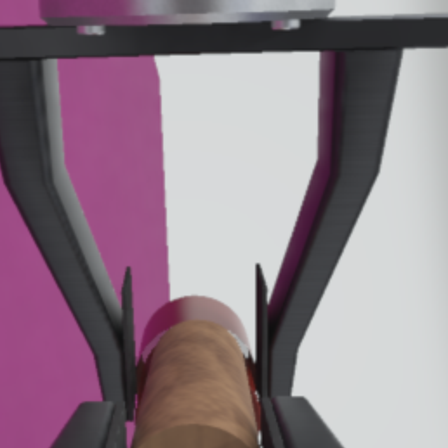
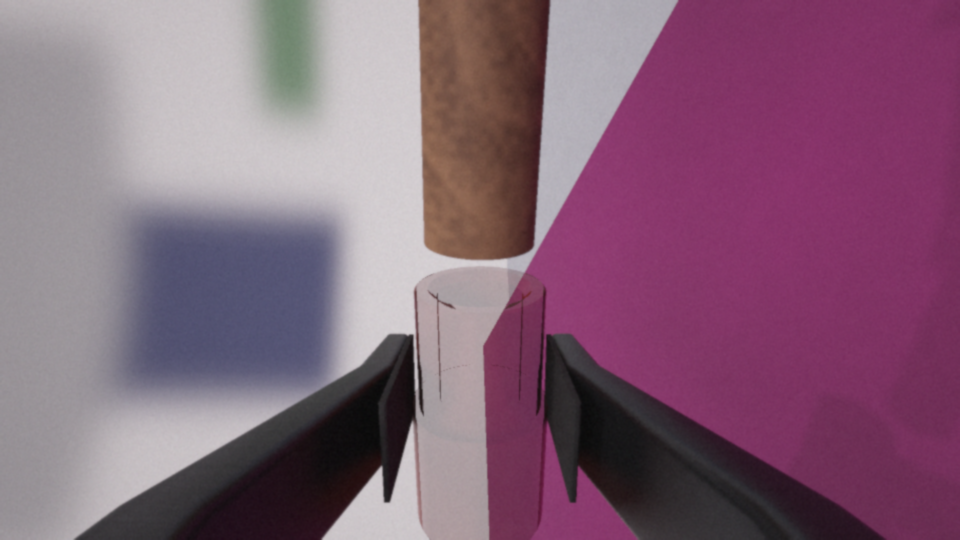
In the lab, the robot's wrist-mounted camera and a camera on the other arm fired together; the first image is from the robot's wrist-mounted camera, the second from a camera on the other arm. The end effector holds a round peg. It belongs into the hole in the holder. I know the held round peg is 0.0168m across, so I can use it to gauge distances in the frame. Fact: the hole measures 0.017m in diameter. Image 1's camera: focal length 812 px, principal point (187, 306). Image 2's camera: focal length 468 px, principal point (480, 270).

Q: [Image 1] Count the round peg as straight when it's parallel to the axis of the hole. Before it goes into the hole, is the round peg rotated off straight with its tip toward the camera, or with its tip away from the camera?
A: It's rotated with its tip away from the camera.
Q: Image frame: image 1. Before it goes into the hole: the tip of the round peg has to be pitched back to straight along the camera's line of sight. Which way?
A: Toward the lens
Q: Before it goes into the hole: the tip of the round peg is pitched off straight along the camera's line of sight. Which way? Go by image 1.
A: Away from the lens
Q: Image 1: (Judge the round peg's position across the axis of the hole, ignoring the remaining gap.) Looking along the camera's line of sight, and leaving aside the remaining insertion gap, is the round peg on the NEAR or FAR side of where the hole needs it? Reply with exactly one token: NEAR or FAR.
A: NEAR
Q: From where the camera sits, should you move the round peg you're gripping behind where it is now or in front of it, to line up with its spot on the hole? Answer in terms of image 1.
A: Behind
